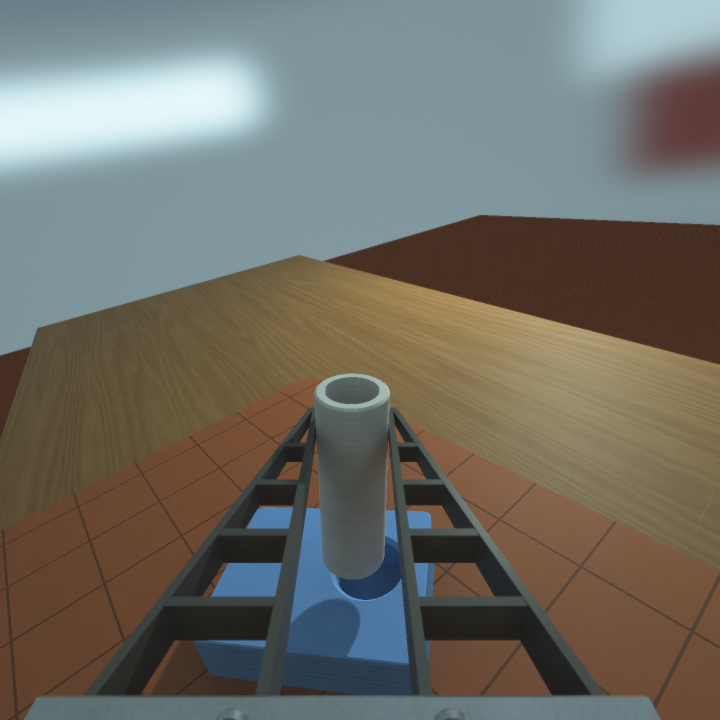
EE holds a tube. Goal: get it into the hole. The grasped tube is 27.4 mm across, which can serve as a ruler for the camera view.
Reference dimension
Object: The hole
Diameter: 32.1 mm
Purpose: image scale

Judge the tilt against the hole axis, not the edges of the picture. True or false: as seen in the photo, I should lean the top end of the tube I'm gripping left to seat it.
True
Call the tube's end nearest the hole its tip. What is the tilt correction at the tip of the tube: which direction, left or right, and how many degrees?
Right, 9°
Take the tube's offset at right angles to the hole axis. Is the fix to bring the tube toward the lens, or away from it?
Away from the lens, 4.4 mm.
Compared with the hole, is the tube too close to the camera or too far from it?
Too close
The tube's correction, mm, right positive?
5.4 mm
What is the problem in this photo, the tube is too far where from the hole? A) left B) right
A
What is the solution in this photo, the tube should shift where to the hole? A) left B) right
B
